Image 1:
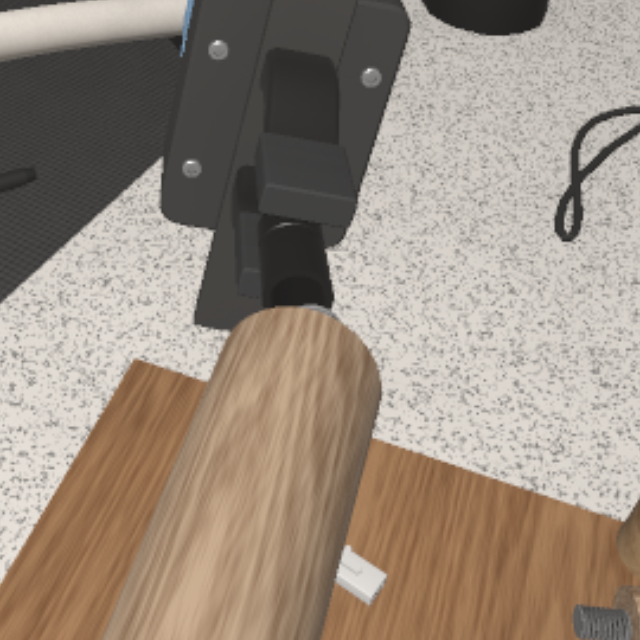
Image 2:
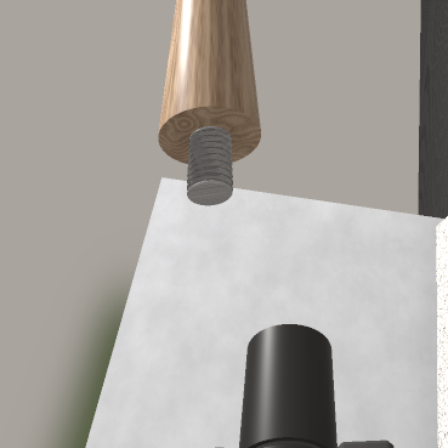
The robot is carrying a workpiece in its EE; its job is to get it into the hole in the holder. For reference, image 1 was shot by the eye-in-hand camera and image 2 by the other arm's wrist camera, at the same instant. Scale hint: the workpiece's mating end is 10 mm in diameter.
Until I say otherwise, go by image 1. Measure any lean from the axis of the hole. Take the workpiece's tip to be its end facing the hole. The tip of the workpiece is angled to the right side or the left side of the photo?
It is angled to the right side.

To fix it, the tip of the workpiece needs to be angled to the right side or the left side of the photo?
It needs to be angled to the left side.

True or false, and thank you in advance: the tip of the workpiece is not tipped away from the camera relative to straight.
False

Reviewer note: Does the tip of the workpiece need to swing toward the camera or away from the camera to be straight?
The tip needs to swing 11° toward the camera.

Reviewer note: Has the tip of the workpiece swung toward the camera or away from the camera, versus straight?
The tip has swung 11° away from the camera.

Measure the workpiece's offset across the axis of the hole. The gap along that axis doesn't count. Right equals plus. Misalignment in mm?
2 mm

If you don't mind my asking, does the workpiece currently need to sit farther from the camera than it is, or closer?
farther

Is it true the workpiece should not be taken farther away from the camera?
No

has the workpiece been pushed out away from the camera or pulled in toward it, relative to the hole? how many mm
pulled in toward the camera, 17 mm
